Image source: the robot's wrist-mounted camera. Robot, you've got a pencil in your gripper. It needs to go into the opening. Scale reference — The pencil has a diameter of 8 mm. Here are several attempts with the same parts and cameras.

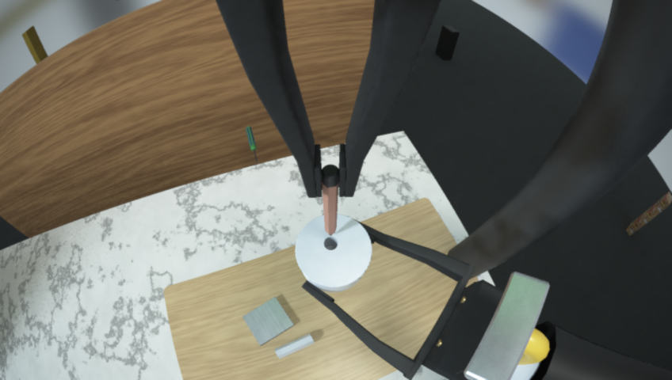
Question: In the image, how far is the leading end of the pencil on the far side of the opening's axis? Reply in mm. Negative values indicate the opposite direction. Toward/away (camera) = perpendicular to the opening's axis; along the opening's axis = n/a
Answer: 5.2
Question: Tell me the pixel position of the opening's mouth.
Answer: [330, 243]
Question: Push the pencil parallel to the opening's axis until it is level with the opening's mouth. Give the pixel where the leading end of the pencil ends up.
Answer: [330, 236]
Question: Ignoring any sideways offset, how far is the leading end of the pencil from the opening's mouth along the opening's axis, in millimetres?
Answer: Hard to tell at this size: probably 0 to 13 mm. A closer look would settle it.

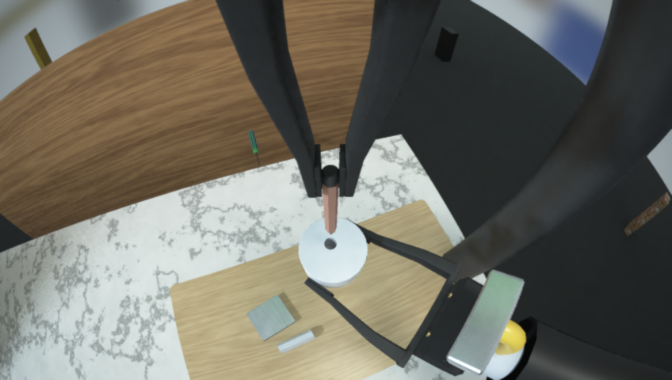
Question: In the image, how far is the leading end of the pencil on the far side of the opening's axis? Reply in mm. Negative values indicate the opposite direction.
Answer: 0.0
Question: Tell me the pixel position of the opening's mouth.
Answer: [330, 243]
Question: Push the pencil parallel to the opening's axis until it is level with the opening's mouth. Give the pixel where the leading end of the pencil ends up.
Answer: [331, 243]
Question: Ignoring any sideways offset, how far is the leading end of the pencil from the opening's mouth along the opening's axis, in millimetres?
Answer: Hard to tell at this size: probably 12 to 35 mm. A closer look would settle it.

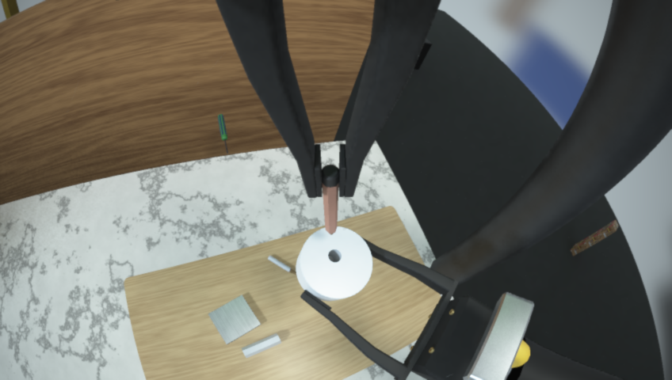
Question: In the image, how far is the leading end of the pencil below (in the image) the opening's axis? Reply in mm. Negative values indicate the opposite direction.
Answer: -13.2
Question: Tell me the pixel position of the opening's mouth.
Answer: [334, 255]
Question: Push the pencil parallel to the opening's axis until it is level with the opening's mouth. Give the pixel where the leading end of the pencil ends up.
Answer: [328, 238]
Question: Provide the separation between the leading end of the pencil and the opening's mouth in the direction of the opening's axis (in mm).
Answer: 9.5 mm

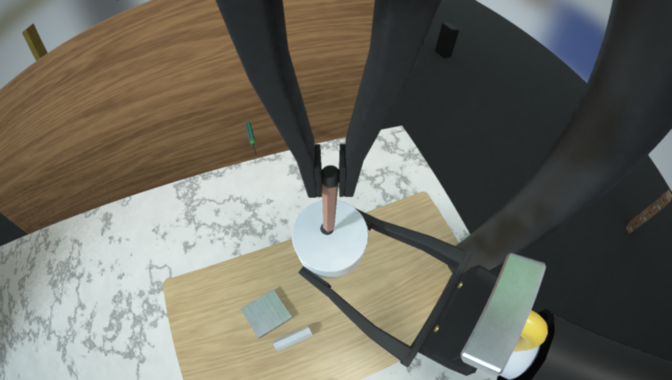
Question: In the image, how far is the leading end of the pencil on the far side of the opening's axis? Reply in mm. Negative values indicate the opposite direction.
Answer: -2.8
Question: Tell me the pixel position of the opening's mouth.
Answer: [327, 228]
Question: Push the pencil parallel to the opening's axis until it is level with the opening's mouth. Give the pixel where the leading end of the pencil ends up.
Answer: [328, 232]
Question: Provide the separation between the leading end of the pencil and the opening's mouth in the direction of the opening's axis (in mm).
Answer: 0.2 mm
